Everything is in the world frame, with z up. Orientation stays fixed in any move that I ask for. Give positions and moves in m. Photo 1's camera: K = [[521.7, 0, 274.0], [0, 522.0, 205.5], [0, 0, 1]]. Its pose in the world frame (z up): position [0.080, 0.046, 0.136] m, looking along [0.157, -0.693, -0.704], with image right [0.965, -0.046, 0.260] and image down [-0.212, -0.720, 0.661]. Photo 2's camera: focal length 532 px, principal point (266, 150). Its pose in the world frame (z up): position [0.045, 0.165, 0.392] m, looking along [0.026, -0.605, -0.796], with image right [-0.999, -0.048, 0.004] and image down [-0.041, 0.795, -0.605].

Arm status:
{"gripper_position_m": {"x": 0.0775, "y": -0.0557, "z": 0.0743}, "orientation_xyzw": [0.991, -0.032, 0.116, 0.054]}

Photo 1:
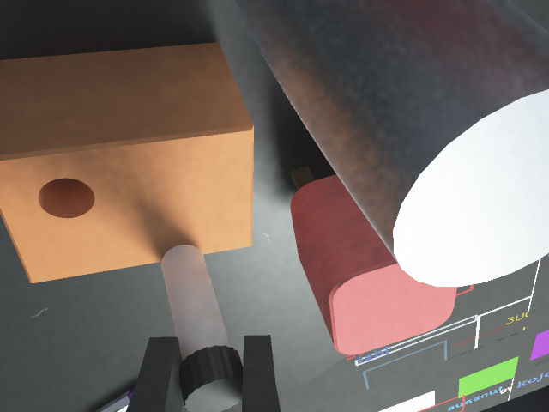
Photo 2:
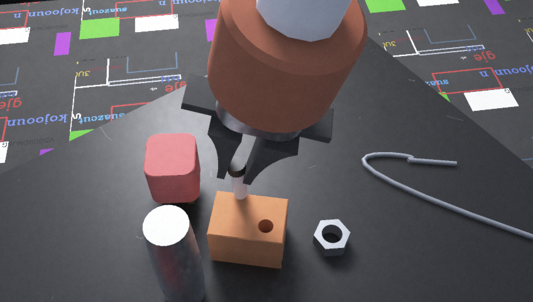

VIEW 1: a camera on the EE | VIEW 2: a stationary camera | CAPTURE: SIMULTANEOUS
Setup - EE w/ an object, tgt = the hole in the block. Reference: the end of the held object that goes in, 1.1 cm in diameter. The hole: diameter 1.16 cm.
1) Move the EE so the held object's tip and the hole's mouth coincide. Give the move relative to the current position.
{"x": -0.0208, "y": 0.0268, "z": -0.0004}
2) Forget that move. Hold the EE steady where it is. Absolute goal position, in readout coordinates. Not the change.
{"x": 0.0775, "y": -0.0557, "z": 0.0743}
